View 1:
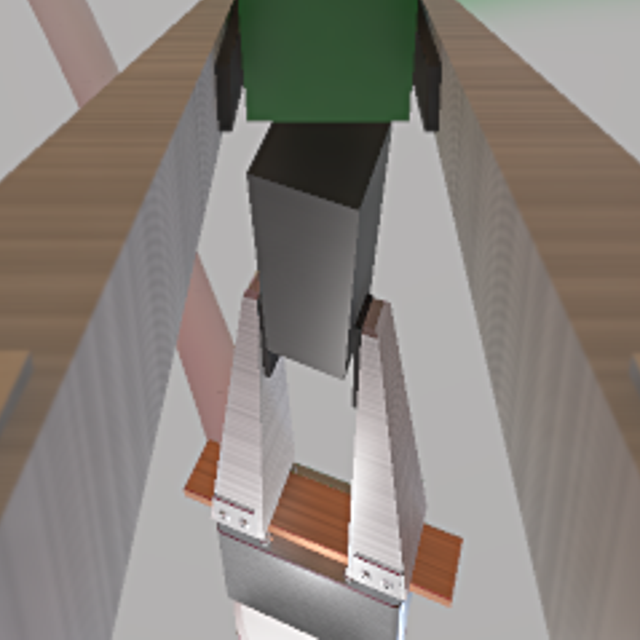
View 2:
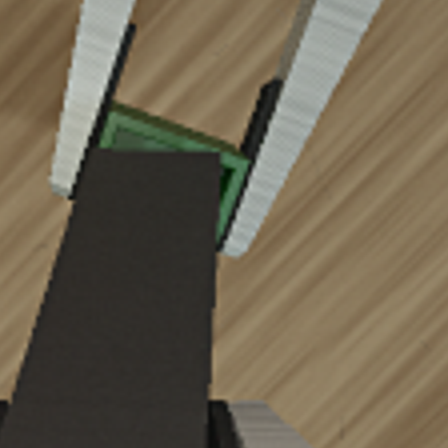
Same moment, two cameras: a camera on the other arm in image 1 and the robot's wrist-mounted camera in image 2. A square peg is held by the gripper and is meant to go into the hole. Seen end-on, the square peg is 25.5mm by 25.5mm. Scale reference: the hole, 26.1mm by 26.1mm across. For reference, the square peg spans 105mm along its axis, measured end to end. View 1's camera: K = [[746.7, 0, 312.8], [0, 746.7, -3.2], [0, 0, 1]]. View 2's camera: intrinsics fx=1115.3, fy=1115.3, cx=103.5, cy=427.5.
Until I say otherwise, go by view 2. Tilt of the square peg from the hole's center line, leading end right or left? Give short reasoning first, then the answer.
Leading end at (155, 211)
50 mm back along its center line: (134, 335)
If it were straight, that would be at (168, 263)
The difference has a component of 32.3 px left
At about 6.19 px/mm, that's 32.3 / 6.19 = 5.2 mm
Its back end leans asin(5.2 / 50) = 6° that way, so its leading end points right
Final answer: Right

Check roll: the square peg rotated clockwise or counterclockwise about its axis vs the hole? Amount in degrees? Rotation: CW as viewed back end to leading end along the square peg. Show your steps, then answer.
Across its leading end, its midline runs from (92, 209) to (219, 212)
Matched to the hole, that would run from (95, 189) to (214, 232)
So it's rolled about 20° counterclockwise
Final answer: Counterclockwise, 20°

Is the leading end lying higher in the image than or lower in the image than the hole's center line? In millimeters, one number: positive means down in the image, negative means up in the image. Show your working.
Leading end at (155, 211), hole at (155, 207)
Gap along the axis ≈ 17.7 mm
Pushed straight in, it lands at (152, 197)
Its miss has a component of 9.7 px up in the image
Scale that way ≈ 4.67 px/mm
Offset = 9.7 / 4.67 = 2.1 mm
Final answer: -2.1

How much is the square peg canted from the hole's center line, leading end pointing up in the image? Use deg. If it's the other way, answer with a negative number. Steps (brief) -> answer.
Leading end at (155, 211)
50 mm back along its center line: (134, 335)
If it were straight, that would be at (168, 263)
The difference has a component of 74.7 px down in the image
At about 6.05 px/mm, that's 74.7 / 6.05 = 12.3 mm
Its back end leans asin(12.3 / 50) = 14° that way, so its leading end points up in the image
Final answer: 14

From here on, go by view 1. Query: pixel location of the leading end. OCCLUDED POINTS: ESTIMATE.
(322, 143)

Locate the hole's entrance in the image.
(327, 73)

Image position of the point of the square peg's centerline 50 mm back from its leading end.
(320, 247)

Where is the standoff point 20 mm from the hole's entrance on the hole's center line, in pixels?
(328, 146)

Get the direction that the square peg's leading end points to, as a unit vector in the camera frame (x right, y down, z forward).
[0.00, -0.70, -0.71]

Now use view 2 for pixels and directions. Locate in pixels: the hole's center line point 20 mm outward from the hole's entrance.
(159, 223)

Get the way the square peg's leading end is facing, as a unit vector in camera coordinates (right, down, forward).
[0.11, -0.57, 0.82]

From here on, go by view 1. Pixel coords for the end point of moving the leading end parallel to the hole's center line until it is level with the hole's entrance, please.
(321, 78)
